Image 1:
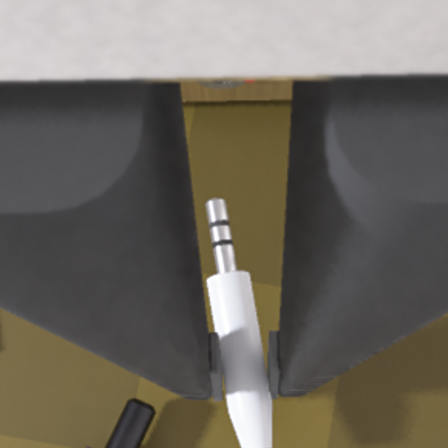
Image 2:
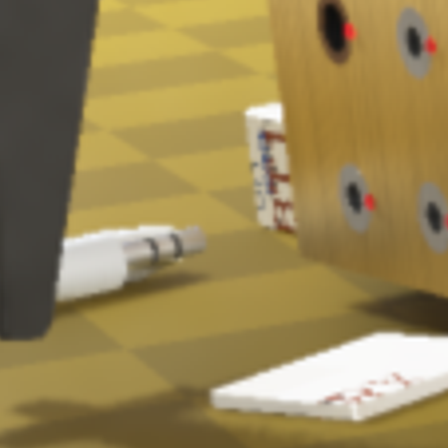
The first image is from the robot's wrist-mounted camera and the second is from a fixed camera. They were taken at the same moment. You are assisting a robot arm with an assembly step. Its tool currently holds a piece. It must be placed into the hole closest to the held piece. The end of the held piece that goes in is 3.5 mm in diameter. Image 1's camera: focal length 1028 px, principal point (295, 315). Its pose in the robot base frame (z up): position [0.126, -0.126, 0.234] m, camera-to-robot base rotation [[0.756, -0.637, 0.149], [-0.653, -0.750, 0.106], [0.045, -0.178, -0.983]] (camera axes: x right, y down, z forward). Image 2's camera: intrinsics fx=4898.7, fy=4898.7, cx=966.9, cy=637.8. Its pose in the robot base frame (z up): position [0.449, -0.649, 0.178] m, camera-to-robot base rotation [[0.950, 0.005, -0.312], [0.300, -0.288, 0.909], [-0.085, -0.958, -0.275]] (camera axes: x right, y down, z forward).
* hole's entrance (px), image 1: (221, 78)
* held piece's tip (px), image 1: (215, 199)
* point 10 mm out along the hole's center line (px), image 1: (223, 132)
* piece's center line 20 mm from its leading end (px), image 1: (234, 310)
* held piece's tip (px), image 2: (201, 239)
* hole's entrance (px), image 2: (354, 198)
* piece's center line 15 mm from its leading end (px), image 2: (103, 261)
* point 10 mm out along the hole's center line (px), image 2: (286, 211)
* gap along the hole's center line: 22 mm
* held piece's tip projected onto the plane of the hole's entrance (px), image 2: (350, 209)
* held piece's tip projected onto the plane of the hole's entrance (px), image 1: (212, 82)
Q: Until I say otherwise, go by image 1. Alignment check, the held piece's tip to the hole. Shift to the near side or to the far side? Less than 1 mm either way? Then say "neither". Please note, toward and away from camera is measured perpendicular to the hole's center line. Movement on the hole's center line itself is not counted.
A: near side
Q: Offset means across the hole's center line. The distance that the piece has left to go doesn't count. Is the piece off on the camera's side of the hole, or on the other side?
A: the other side
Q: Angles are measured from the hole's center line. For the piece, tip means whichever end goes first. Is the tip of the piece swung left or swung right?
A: It's swung left.
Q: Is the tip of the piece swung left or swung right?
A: It's swung left.
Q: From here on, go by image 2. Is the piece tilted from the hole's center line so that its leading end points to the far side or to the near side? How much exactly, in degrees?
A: 8° to the far side
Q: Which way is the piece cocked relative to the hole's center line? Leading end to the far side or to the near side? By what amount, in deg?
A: 8° to the far side
